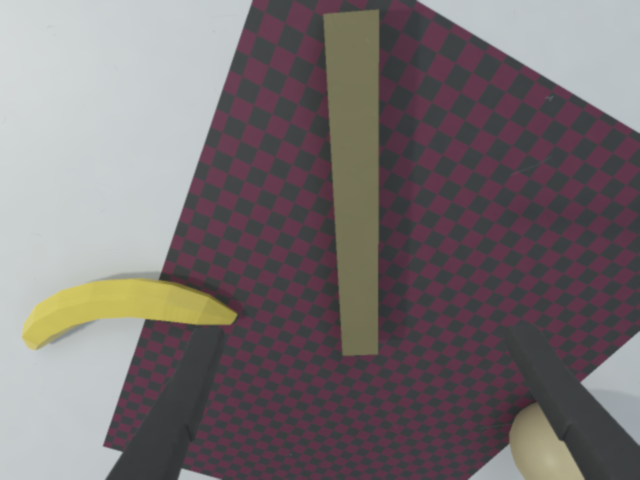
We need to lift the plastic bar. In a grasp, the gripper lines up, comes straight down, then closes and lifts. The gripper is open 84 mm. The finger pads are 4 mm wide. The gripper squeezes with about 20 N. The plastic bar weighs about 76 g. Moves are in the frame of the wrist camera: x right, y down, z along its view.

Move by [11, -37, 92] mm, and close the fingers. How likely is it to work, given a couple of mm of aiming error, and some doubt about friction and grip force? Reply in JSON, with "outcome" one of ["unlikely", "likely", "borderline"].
{"outcome": "borderline"}

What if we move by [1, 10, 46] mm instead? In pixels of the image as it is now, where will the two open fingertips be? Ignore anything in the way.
[255, 332] and [454, 331]
